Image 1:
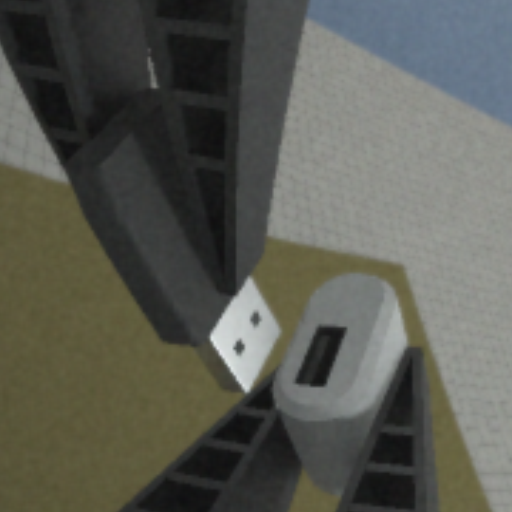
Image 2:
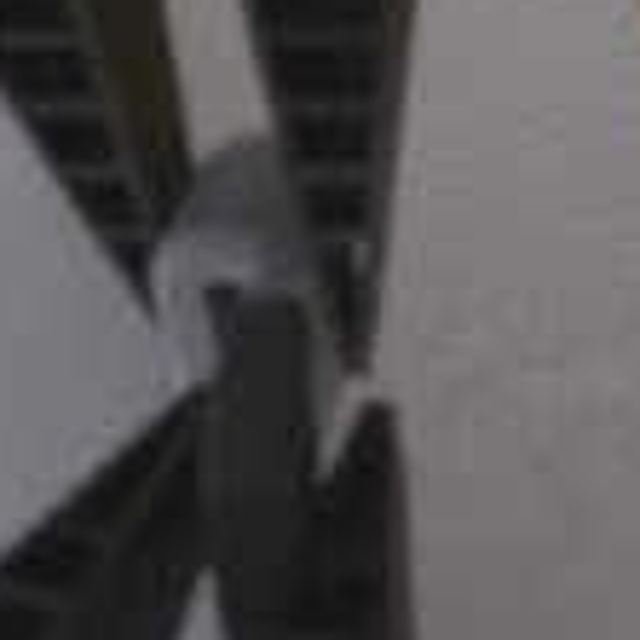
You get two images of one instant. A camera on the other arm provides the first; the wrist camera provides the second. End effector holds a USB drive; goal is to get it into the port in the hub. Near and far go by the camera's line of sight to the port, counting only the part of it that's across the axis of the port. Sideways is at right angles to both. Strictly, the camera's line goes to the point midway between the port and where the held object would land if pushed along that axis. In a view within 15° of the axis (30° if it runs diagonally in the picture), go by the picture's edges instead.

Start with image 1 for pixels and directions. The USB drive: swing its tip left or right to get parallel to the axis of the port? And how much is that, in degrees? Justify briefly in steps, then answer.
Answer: Tip at (252, 360)
30 mm back along its center line: (150, 185)
If it were straight, that would be at (188, 178)
The difference has a component of 39.5 px left
At about 8.13 px/mm, that's 39.5 / 8.13 = 4.9 mm
Its rear end leans asin(4.9 / 30) = 9° that way, so its tip points right
Answer: 9° left
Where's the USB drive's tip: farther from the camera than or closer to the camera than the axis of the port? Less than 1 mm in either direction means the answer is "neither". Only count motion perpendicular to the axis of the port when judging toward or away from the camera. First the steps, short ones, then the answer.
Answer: Image 1: tip at (252, 360), port at (321, 355)
Image 2: tip at (280, 306), port at (236, 335)
Let g be the gap along the axis, d the offset away from image 1's camera, and s the offset to the right in image 1
s ≈ -9.6 mm
In image 1 it looks 1.7 mm out along the axis: 0.72 g + 0.69 d + 0.04 s = 1.7
In image 2 it looks 2.8 mm across the axis (right is positive): 0.87 d - 0.49 s = 2.8
Solving: g = 5.0 mm, d = -2.2 mm
Answer: Closer
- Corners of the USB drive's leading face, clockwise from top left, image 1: (257, 328), (282, 330), (248, 395), (221, 391)
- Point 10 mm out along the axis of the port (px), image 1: (304, 304)
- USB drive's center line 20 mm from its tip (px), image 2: (268, 439)
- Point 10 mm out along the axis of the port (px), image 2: (211, 400)
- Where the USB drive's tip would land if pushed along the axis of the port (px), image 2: (291, 275)
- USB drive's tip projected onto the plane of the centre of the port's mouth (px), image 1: (262, 385)
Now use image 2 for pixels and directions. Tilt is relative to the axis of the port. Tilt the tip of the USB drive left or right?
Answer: Right
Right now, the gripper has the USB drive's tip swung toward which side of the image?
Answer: Left
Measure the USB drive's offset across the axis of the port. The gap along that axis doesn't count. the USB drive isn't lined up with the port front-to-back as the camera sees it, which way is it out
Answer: forward, toward the camera
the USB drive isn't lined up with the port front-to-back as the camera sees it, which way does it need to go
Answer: back, away from the camera
